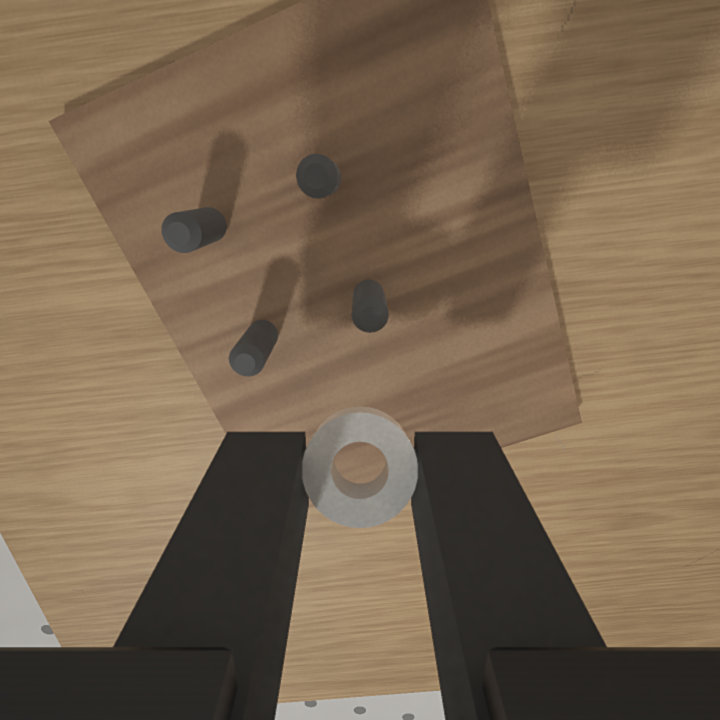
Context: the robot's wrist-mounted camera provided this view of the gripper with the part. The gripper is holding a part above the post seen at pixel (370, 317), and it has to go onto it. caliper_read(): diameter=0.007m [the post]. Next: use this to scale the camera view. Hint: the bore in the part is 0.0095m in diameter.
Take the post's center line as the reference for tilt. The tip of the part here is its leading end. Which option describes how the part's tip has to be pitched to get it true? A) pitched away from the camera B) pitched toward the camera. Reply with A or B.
B
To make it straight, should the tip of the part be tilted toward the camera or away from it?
The tip should be tilted 21.0° toward the camera.
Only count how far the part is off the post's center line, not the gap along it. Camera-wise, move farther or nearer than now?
Nearer
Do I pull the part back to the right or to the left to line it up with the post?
right
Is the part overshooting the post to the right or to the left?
left
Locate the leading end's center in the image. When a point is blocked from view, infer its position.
(360, 457)
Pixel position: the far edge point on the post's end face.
(370, 327)
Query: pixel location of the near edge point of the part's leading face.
(358, 406)
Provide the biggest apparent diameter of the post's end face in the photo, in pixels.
22 px
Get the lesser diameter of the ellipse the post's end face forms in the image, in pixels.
21 px
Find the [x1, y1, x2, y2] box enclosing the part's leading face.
[308, 406, 411, 509]
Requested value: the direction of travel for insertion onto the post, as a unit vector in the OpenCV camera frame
[0.00, -0.37, 0.93]
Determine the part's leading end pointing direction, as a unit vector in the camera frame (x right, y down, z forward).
[0.01, -0.01, 1.00]
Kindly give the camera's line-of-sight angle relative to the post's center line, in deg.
16.4°
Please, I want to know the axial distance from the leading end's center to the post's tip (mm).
10.5 mm
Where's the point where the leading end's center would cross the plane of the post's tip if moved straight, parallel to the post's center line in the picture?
(360, 428)
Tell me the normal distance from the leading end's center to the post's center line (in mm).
23.8 mm
